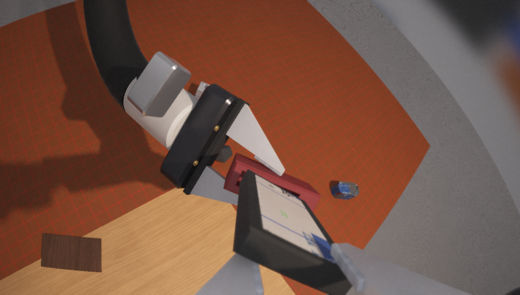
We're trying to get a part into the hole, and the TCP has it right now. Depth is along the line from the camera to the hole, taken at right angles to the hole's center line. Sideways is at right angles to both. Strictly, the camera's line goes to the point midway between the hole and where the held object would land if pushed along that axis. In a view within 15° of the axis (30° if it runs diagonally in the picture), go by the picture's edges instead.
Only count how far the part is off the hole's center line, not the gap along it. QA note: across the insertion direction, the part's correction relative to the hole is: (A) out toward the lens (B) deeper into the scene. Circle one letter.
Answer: B
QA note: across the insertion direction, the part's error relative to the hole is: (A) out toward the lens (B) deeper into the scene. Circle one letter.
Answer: A
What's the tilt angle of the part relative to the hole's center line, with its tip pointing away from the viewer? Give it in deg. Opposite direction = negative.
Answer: 1.1
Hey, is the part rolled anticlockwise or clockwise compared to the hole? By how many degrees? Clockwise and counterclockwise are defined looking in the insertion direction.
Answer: clockwise, 6.8°
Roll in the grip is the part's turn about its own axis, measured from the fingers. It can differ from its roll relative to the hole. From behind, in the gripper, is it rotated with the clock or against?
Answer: with
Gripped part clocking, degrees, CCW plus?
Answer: -30.0°
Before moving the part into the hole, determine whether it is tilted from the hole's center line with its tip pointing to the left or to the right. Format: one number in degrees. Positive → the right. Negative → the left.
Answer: 1.3
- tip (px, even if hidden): [272, 191]
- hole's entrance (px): [268, 190]
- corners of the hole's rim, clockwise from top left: [242, 170], [299, 194], [293, 208], [235, 185]
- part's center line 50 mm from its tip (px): [282, 217]
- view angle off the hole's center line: 16.3°
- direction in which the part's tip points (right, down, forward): [-0.05, -0.10, 0.99]
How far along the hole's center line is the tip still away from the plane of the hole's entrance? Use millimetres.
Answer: Hard to tell at this size: roughly 0 to 19 mm. A closer look would settle it.
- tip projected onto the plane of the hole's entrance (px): [270, 186]
